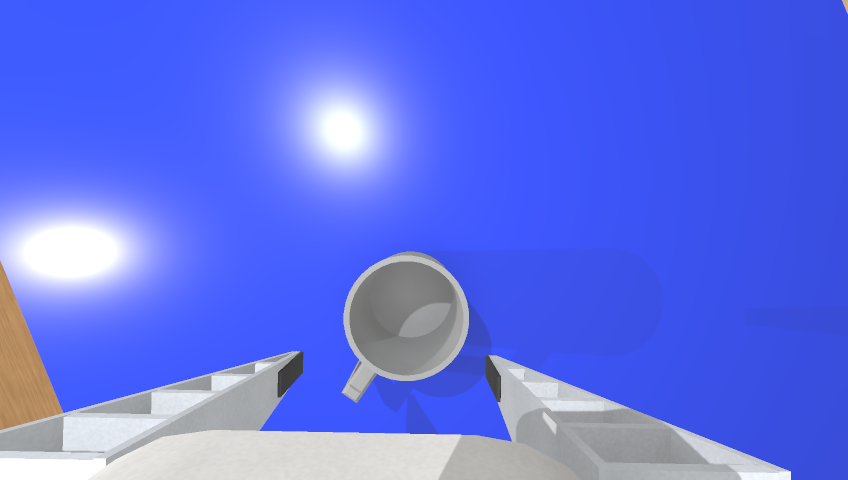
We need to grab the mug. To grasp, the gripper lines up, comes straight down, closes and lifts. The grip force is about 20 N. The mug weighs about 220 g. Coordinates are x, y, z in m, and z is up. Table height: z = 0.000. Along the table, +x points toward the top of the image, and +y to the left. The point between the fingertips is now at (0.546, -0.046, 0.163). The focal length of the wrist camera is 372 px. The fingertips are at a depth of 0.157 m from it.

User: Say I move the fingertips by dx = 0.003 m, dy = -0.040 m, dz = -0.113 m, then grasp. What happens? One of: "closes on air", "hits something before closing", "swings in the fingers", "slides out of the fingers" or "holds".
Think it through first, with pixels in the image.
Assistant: Open fingertips: (407, 307) and (513, 309)
Their height above the table: 0.049 m
Way in: clear.
The fingers overlap it by 0.045 m from their tips.
Width at the pads: 0.003 m
Once gripped, the pads press on it head-on.
Weight: about 220 g
Center of mass: (404, 310), 0.040 m horizontally from the middle of where it's gripped
The pads can hold that.
Answer: holds

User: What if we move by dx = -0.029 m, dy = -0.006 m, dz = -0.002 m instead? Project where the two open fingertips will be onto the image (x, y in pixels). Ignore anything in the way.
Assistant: (318, 427) and (498, 431)

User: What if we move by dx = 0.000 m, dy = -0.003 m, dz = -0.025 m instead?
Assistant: (325, 346) and (483, 349)
